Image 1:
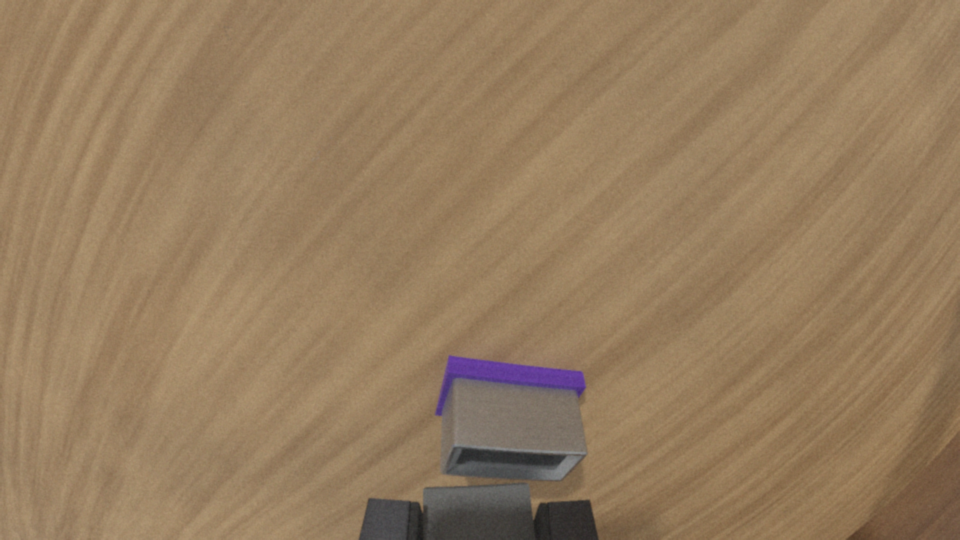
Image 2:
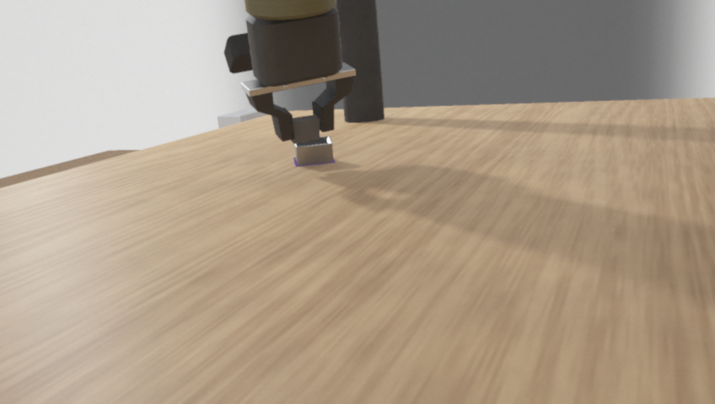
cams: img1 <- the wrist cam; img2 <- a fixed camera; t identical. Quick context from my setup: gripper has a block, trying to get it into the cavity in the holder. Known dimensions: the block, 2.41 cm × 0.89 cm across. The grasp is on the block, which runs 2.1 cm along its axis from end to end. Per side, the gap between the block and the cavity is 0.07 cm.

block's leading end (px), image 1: (475, 490)
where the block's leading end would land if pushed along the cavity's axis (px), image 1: (475, 473)
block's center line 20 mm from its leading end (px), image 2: (304, 118)
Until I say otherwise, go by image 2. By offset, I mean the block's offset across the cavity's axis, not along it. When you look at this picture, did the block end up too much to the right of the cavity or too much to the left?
left
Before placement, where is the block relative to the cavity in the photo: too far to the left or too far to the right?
It's too far to the left.
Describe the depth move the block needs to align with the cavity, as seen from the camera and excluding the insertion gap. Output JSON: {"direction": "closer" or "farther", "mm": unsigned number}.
{"direction": "farther", "mm": 7}
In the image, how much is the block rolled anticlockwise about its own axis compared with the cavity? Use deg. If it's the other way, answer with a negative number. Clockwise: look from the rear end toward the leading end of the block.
13.3
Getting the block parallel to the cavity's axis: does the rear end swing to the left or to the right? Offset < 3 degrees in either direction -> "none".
none
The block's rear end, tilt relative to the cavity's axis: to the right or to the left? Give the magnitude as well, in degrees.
right, 2.3 degrees
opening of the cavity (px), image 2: (313, 141)
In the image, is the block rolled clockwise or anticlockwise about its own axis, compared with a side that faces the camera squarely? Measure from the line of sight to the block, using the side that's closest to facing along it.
anticlockwise
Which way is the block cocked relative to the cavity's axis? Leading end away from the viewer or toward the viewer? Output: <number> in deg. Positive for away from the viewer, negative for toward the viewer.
0.7
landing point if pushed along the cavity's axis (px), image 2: (305, 144)
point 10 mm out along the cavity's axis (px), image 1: (515, 505)
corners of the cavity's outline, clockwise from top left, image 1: (464, 452), (571, 459), (555, 476), (455, 471)
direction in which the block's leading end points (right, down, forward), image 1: [-0.06, -0.67, 0.74]
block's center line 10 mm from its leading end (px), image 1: (478, 530)
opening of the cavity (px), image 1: (513, 466)
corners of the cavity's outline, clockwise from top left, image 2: (298, 140), (326, 137), (328, 142), (299, 145)
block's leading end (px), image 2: (304, 140)
